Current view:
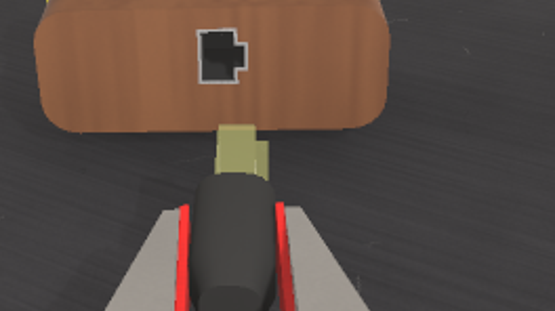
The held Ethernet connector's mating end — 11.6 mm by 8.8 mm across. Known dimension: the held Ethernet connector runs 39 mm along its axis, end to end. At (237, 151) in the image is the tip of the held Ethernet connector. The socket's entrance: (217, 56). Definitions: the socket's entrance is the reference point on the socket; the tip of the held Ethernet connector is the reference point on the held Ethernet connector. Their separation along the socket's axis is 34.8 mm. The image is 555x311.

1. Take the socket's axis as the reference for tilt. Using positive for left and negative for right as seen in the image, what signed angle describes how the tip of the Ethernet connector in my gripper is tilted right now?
-2°

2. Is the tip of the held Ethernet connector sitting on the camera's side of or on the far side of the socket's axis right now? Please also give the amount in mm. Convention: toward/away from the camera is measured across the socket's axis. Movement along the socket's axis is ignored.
0.2 mm to the far side

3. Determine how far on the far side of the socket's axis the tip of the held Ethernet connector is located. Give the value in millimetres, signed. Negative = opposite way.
0.2
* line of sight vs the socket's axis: 29°
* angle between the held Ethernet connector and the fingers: 3°
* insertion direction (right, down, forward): [0.02, -0.43, 0.90]
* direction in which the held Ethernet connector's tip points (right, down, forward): [0.05, -0.44, 0.90]
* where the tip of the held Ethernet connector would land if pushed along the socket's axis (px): (236, 57)
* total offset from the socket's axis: 4.1 mm
